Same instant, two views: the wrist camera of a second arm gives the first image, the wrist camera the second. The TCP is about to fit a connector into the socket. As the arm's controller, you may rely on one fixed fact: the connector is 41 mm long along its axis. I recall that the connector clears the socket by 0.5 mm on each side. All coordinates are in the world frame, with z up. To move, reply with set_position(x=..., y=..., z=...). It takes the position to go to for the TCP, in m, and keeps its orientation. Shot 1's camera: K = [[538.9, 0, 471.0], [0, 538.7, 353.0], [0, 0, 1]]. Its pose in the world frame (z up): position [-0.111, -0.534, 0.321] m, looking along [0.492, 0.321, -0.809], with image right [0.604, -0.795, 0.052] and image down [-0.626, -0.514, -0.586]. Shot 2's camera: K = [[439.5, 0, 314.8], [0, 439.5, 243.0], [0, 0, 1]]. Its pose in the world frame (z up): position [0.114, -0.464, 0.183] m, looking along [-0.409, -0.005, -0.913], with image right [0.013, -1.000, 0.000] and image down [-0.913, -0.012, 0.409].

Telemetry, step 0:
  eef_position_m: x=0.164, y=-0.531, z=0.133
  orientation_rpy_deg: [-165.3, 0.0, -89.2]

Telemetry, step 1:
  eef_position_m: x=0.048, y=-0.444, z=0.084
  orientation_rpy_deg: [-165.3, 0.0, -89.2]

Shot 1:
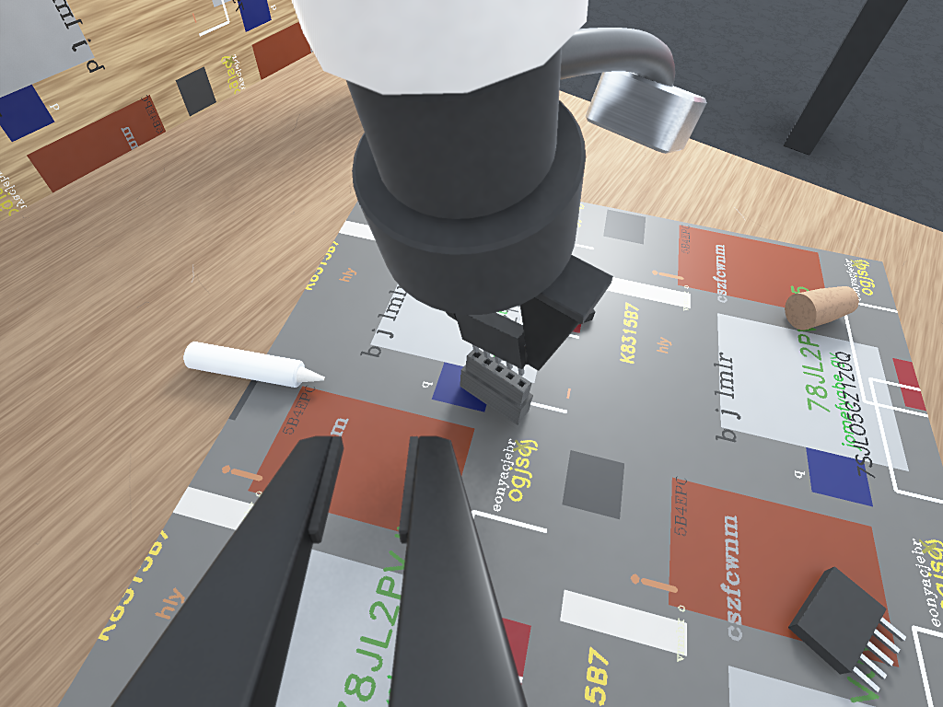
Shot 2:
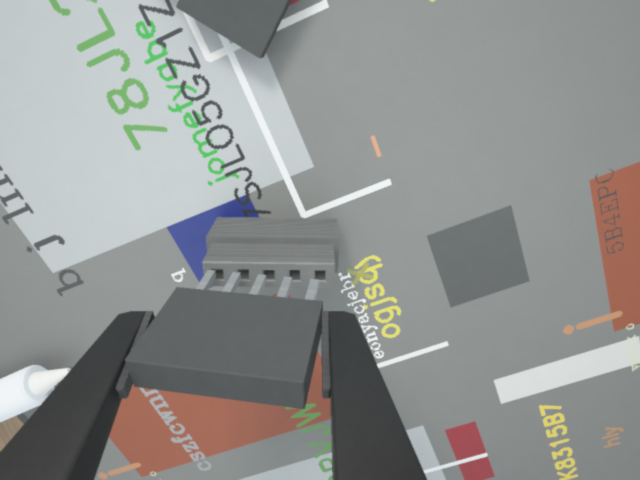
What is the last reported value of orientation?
[-165.3, 0.0, -89.2]

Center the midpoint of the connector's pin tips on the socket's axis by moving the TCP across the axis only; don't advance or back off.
set_position(x=0.047, y=-0.446, z=0.084)

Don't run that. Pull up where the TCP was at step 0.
x=0.164, y=-0.531, z=0.133
